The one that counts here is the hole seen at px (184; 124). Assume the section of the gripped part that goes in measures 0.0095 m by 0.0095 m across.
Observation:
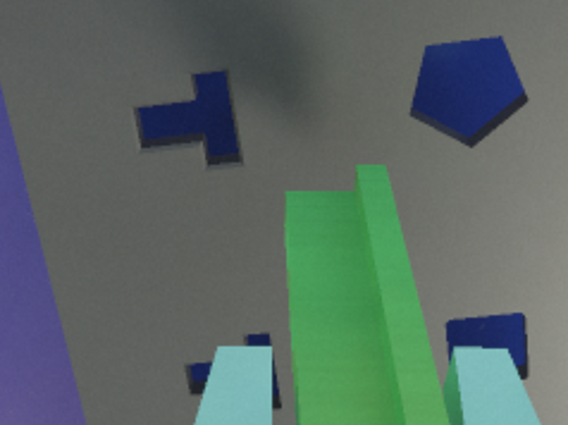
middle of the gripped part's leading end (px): (333, 208)
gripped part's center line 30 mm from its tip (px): (359, 391)
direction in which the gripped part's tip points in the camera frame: [-0.02, -0.45, 0.89]
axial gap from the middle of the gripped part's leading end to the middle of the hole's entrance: 11 mm
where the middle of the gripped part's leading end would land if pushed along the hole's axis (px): (333, 163)
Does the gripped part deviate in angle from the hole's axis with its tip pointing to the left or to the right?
left
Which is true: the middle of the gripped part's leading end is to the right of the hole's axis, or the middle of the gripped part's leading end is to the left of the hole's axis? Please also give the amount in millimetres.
right, 16 mm
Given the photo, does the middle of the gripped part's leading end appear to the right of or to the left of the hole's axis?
right
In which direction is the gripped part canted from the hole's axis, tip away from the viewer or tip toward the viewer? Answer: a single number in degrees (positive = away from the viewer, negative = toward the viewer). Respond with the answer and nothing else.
-1.5
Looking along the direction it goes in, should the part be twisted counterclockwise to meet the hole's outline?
Yes.
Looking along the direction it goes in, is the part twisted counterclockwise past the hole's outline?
No.
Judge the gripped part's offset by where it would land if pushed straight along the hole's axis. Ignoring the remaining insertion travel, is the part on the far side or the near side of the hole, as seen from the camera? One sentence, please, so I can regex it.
It is on the far side.
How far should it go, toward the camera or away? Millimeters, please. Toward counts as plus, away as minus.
+2 mm
